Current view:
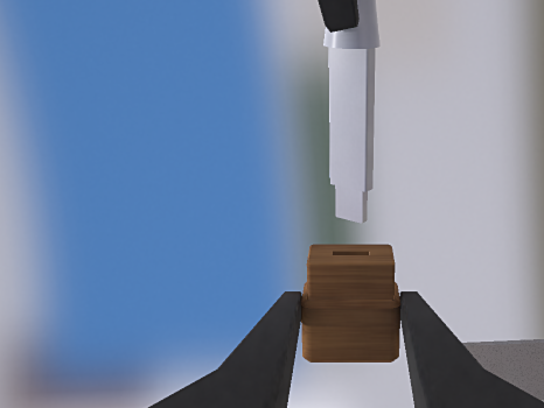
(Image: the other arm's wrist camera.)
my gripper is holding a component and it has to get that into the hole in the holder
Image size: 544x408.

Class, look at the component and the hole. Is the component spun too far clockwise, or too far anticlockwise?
clockwise

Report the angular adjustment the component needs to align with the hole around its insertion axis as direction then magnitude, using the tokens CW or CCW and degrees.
CCW 36

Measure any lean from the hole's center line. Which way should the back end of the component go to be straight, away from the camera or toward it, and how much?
Away from the camera, 4 degrees.

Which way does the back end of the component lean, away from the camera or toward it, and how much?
Toward the camera, 4 degrees.

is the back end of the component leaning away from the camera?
no
